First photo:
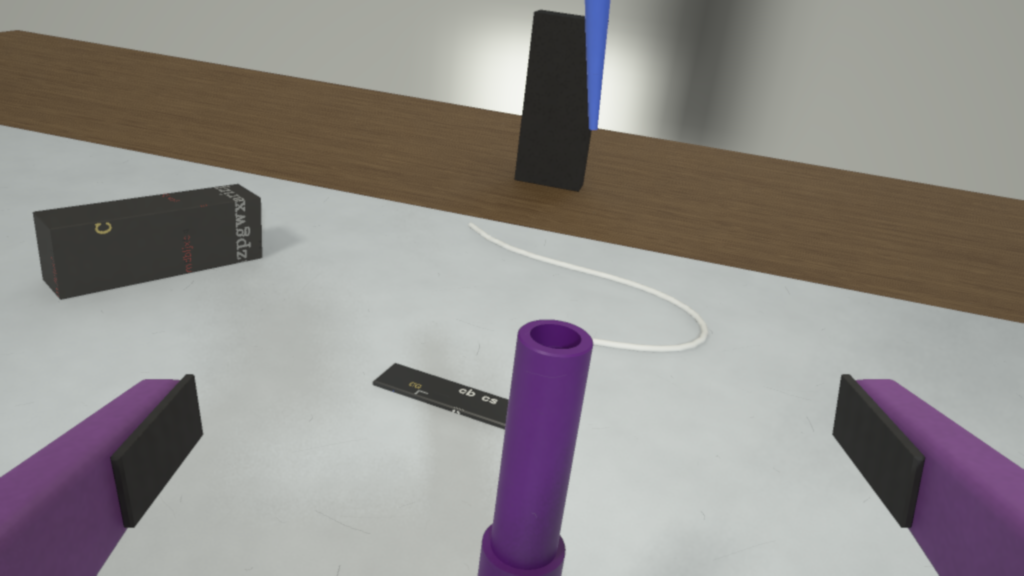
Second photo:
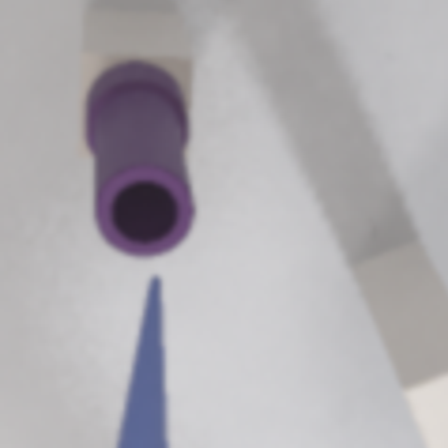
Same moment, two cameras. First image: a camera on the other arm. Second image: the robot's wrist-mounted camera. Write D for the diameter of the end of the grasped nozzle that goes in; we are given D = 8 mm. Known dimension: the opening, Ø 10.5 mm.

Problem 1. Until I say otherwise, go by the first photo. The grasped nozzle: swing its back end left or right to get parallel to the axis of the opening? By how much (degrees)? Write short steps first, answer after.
Tip at (593, 128)
20 mm back along its center line: (597, 17)
If it were straight, that would be at (611, 14)
The difference has a component of 13.5 px left
At about 5.87 px/mm, that's 13.5 / 5.87 = 2.3 mm
Its back end leans asin(2.3 / 20) = 7° that way, so its tip points right
Answer: right, 7°
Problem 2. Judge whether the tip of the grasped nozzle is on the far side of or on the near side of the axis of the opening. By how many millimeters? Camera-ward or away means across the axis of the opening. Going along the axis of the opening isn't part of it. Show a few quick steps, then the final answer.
The first photo: tip at (593, 128), opening at (555, 336)
The second photo: tip at (155, 280), opening at (144, 212)
Let g be the gap along the axis, d the offset away from the first photo's camera, and s the offset to the right in the first photo
s ≈ 1.1 mm
In the first photo it looks 38.7 mm out along the axis: 0.89 g + 0.46 d = 38.7
In the second photo it looks 9.1 mm out along the axis: 0.29 g - 0.95 d - 0.13 s = 9.1
Solving: g = 41.9 mm, d = 3.1 mm
Answer: far side, 3.1 mm
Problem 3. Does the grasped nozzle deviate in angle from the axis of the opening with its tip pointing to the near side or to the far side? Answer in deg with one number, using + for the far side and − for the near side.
12
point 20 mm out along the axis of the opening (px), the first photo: (569, 244)
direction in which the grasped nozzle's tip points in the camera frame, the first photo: [0.03, 0.81, 0.58]
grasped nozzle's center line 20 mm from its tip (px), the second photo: (148, 367)
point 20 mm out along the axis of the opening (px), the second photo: (148, 251)
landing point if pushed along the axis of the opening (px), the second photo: (147, 192)
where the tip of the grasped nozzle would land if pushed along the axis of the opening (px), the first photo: (562, 330)
